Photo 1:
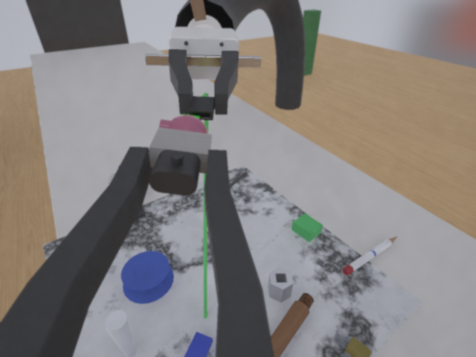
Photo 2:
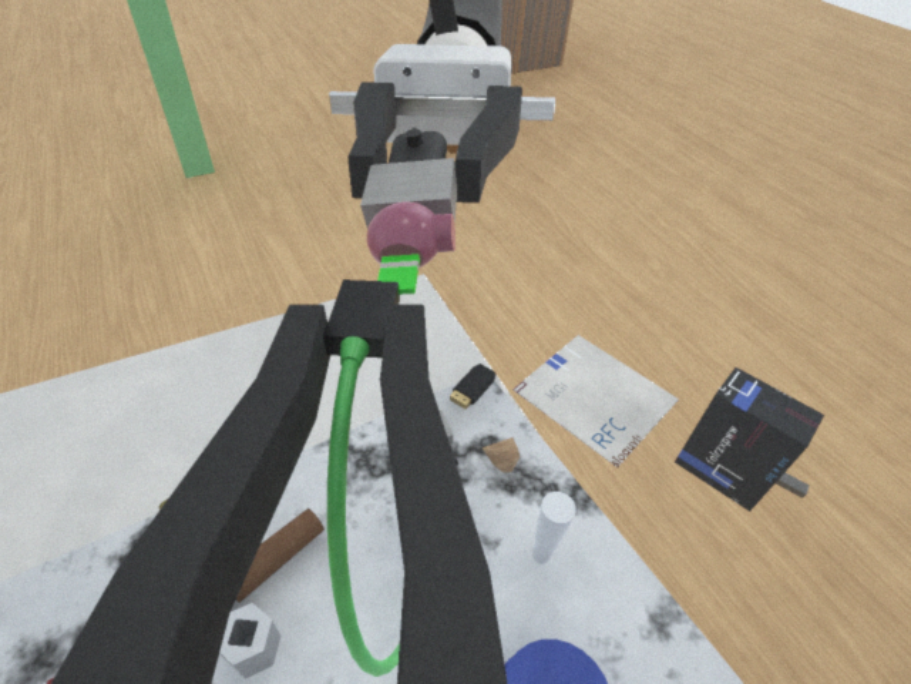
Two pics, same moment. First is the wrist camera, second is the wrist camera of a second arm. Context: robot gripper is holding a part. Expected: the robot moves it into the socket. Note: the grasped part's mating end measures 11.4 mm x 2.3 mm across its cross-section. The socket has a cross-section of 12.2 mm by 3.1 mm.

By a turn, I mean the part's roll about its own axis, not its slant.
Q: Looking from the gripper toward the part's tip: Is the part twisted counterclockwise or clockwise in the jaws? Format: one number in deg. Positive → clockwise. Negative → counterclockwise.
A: 7
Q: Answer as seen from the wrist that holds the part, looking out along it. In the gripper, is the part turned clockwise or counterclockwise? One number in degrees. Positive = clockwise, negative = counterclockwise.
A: 7
